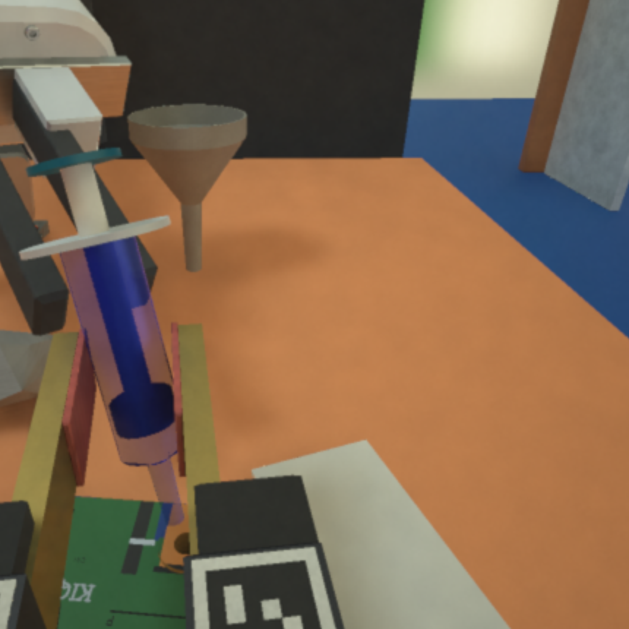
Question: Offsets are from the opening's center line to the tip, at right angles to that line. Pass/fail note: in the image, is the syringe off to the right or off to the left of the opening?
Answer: Off to the left
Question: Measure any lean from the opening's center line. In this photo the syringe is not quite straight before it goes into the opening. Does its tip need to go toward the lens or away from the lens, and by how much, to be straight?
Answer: Away from the lens, 17°
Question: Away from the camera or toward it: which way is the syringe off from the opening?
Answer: toward
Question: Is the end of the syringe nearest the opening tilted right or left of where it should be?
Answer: right
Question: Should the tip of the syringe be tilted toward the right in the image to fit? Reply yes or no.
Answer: no
